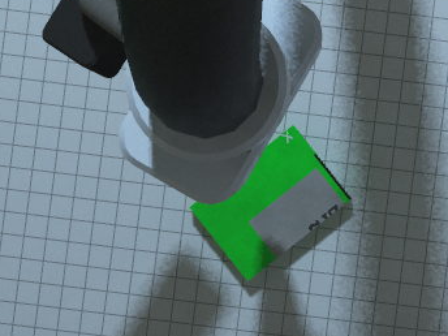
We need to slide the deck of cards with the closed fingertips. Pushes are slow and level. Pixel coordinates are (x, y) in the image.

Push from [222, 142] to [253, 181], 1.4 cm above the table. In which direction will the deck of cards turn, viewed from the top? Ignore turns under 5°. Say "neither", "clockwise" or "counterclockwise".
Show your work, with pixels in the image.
In the image, it goes mostly down.
The center of mass is at [270, 202].
The push's line passes through the center of mass.
Pushing down, through the center of mass, slides it with almost no turn.
Answer: neither
